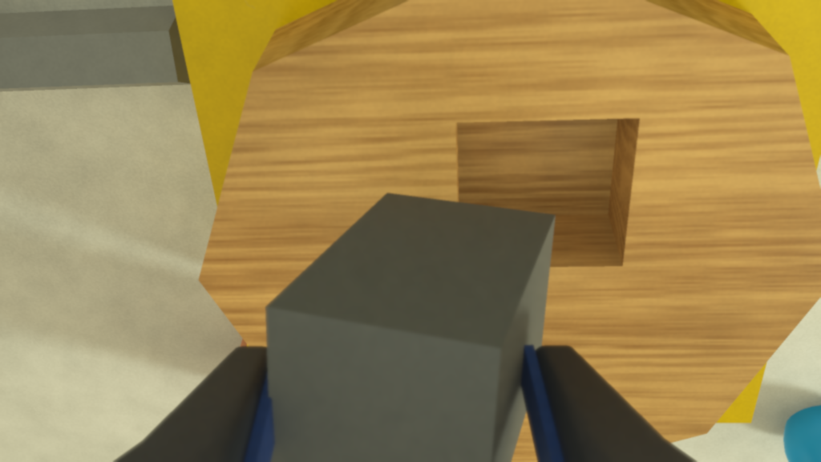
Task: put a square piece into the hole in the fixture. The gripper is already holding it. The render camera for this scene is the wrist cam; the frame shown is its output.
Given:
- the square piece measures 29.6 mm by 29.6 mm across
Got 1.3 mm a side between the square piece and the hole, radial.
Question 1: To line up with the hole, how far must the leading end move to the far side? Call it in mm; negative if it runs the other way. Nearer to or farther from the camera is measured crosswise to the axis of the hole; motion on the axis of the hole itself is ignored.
-6.4

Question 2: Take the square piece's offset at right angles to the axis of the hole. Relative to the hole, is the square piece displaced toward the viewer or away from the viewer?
Away from the viewer

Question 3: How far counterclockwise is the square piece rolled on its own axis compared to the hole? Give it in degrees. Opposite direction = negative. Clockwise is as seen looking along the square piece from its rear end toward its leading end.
-2.7

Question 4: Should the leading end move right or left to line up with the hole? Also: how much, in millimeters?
Right, 15.6 mm

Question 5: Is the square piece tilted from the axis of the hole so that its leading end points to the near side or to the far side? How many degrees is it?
Far side, 14.7°

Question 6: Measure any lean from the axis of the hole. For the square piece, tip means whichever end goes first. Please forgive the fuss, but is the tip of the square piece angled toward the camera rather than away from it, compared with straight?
No

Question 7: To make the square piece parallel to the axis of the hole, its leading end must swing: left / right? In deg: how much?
Left, 12.3°

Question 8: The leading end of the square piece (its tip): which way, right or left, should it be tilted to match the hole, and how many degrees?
Left, 12.3°

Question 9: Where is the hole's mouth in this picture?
(543, 198)

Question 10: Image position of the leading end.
(464, 281)

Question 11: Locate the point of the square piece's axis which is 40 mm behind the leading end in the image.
(394, 400)

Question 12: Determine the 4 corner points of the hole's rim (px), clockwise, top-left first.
(455, 122), (639, 118), (622, 266), (459, 268)

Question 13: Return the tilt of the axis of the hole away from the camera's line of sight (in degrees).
32.1°

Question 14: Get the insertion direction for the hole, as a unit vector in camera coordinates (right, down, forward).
[0.05, -0.55, 0.83]

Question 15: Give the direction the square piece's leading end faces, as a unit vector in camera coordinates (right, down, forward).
[0.29, -0.34, 0.90]

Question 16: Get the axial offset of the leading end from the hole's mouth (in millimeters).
15.5 mm

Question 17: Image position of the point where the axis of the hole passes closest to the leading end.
(551, 245)

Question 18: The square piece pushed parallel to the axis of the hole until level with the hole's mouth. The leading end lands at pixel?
(463, 232)
